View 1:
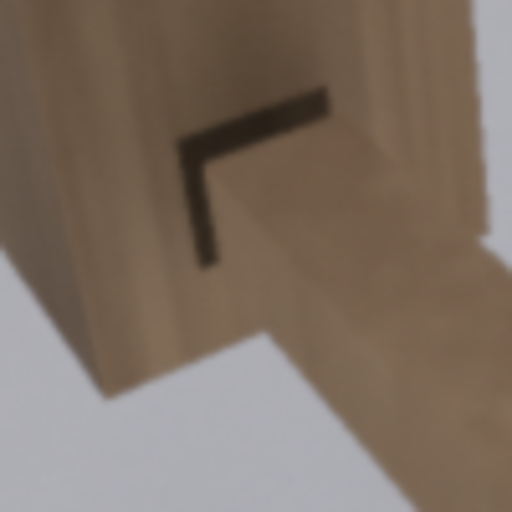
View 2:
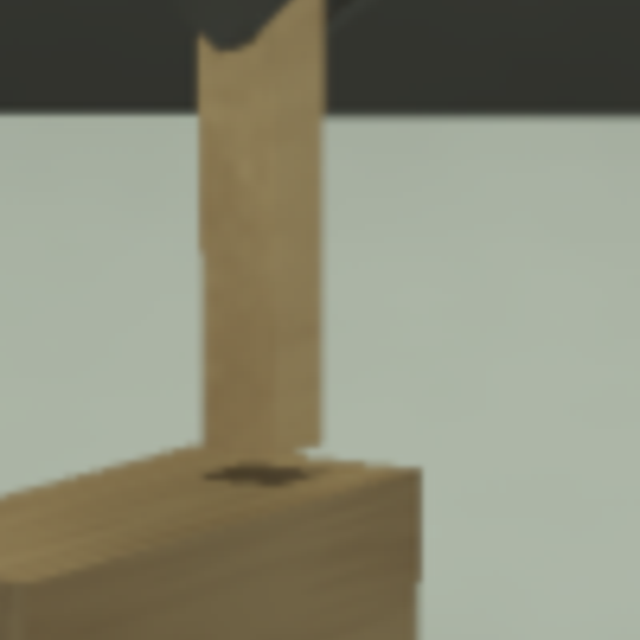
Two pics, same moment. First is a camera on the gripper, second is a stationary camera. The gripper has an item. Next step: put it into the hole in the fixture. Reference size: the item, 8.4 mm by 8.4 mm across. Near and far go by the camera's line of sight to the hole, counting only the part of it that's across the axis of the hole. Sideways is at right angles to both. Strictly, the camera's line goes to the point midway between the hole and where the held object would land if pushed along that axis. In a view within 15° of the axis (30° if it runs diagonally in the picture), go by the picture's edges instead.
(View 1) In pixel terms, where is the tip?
(283, 198)
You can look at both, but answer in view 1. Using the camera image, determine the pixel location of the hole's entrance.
(263, 177)
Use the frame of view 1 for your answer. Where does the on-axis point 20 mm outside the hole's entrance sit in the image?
(436, 358)
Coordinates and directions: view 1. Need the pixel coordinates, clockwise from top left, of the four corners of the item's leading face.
(202, 164), (341, 112), (356, 229), (224, 284)
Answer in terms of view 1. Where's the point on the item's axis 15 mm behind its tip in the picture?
(412, 333)
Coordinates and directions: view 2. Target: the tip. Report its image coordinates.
(261, 448)
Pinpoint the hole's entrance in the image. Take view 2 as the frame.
(261, 474)
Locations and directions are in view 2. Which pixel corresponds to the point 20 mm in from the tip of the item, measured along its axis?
(261, 241)
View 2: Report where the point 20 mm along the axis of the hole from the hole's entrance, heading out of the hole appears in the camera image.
(261, 268)
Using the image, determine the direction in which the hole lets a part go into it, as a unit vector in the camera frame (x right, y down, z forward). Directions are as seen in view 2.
[-0.02, 0.98, 0.19]
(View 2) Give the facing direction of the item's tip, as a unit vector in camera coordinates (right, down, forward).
[-0.02, 0.98, 0.19]
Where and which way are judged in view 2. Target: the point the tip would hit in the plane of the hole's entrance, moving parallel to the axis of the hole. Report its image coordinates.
(261, 474)
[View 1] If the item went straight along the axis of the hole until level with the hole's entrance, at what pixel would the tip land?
(263, 177)
